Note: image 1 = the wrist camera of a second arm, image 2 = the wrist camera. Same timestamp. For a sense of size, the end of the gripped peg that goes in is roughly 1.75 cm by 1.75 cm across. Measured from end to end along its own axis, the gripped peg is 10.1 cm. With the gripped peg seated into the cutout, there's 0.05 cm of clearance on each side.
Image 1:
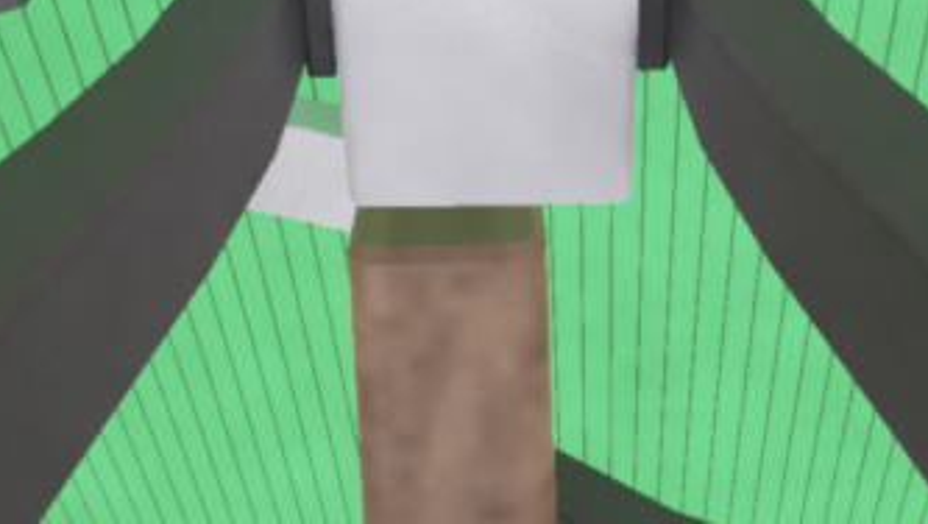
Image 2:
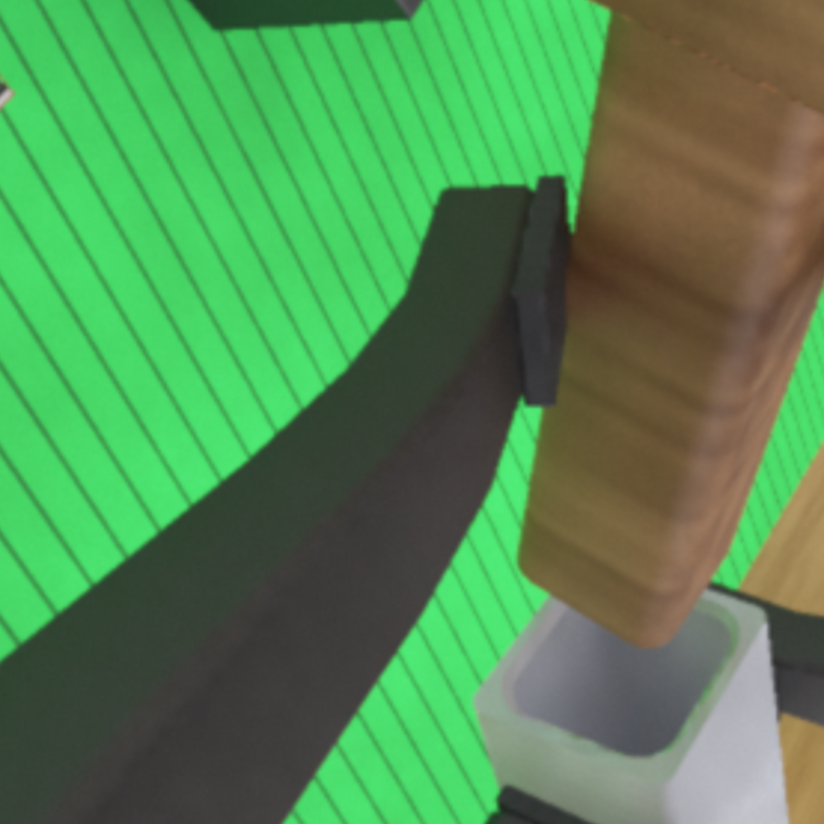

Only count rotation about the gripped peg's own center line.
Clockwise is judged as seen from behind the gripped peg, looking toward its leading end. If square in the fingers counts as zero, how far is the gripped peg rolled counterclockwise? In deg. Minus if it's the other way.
-29
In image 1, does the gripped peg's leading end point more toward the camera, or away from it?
toward
